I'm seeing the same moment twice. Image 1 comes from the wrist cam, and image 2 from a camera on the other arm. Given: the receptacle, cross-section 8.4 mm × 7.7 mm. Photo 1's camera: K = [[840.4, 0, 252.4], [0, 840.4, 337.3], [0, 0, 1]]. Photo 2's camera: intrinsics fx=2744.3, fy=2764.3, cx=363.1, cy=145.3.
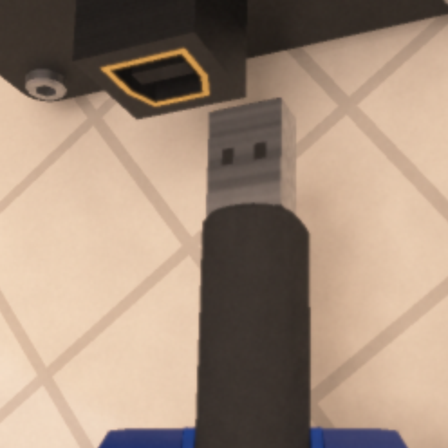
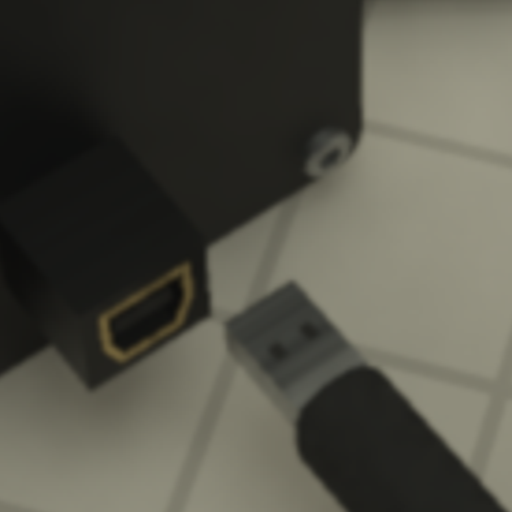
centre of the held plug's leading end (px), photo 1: (258, 120)
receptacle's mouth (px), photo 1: (162, 80)
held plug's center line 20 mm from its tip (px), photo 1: (255, 300)
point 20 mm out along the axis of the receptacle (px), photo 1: (156, 258)
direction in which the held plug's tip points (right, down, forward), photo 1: [0.02, -0.96, 0.27]
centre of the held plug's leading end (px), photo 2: (259, 321)
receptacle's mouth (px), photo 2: (147, 316)
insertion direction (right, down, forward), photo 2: [-0.60, -0.65, 0.46]
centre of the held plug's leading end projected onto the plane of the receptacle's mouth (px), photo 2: (231, 289)
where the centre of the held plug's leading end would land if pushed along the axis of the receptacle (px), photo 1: (258, 82)

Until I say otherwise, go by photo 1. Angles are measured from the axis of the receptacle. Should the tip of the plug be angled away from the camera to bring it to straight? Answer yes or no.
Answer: no

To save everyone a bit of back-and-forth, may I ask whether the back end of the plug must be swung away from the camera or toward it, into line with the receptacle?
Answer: Away
